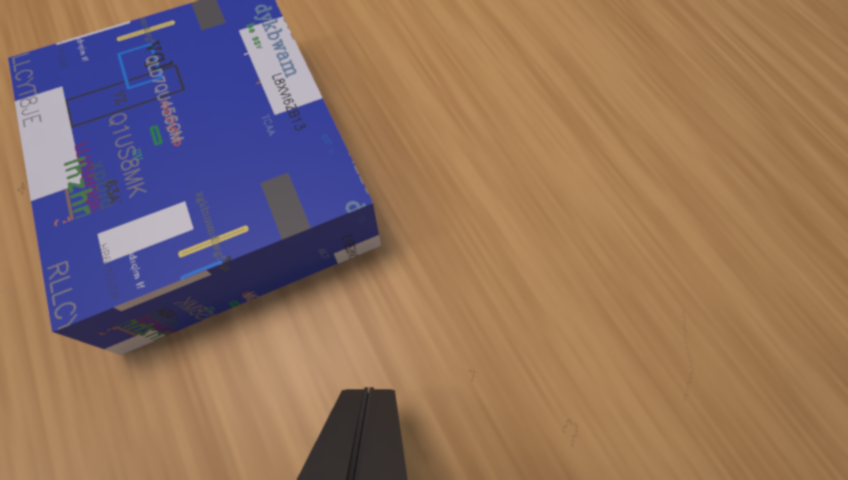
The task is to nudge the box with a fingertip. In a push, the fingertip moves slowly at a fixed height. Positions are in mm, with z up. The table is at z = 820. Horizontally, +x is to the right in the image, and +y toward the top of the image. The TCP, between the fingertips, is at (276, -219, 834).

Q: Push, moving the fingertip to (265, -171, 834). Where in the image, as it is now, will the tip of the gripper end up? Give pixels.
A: (331, 187)

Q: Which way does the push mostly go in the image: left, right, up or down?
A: up

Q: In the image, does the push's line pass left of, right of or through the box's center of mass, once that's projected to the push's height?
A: Right of it

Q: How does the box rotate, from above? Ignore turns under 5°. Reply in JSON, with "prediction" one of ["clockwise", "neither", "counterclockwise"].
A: {"prediction": "counterclockwise"}

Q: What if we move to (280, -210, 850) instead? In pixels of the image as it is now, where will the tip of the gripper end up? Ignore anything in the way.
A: (383, 332)
